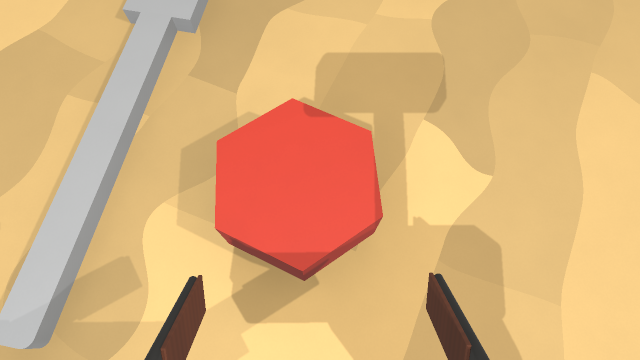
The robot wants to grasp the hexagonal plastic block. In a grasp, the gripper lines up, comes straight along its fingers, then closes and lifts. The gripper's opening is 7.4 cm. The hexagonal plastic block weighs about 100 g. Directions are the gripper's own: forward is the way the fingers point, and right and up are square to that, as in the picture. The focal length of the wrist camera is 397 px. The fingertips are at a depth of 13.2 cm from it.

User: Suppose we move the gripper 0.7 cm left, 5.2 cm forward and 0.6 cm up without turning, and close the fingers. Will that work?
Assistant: Yes.
